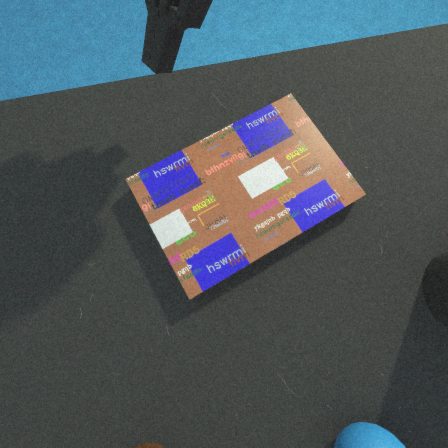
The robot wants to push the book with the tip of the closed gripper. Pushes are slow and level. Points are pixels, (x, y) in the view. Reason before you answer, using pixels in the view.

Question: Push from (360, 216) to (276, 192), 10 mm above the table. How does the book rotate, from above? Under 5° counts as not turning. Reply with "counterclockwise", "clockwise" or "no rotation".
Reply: Center of mass: (244, 190)
Looking along the push, its line passes 8 mm right of the center of mass.
Pushing on the right turns it counterclockwise.
Answer: counterclockwise
